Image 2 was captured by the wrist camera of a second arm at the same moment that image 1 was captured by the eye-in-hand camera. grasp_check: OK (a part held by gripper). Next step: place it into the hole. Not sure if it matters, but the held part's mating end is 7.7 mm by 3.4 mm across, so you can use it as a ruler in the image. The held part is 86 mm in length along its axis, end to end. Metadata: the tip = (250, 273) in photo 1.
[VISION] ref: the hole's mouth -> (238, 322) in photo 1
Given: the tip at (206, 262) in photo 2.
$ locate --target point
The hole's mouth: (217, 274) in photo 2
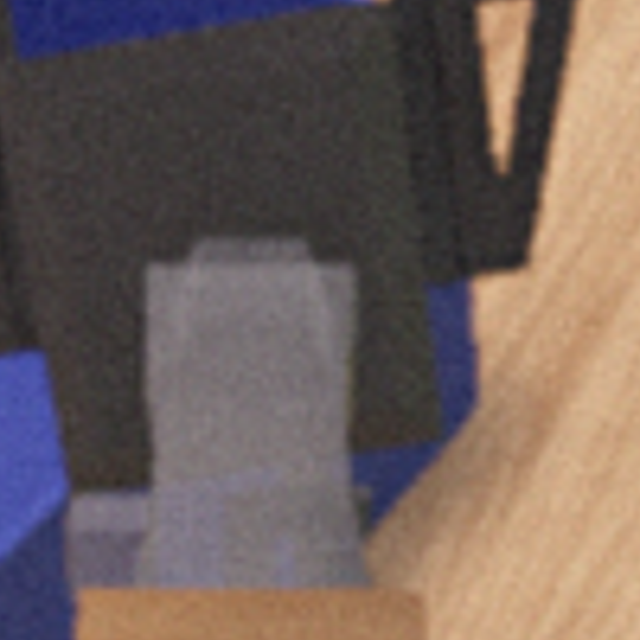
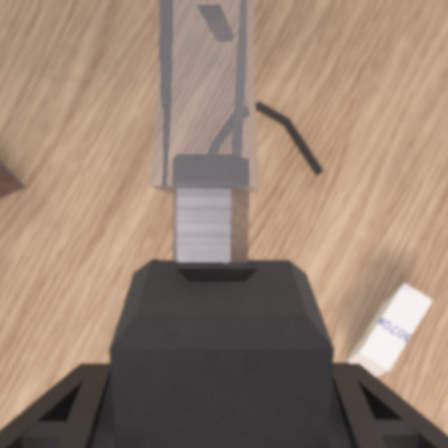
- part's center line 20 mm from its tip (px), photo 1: (250, 461)
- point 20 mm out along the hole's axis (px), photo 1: (218, 372)
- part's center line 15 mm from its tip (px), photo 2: (207, 99)
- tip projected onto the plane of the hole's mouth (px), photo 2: (207, 282)
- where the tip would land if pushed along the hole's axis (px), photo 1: (251, 269)

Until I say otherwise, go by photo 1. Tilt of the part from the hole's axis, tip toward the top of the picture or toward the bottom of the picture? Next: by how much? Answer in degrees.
17 degrees up

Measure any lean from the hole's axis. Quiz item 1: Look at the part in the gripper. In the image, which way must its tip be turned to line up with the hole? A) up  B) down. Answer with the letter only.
B

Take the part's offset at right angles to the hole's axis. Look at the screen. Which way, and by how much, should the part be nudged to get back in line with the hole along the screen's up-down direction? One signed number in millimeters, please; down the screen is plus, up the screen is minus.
+2.4 mm

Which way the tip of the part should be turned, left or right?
It should be turned to the right.

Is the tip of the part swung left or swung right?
It's swung left.

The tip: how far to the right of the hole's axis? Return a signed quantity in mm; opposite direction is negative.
0.6

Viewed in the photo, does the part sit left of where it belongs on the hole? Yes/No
No

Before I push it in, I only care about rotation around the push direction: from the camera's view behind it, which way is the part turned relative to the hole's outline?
Clockwise

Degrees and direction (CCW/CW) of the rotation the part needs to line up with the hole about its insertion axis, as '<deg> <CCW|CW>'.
10 CCW
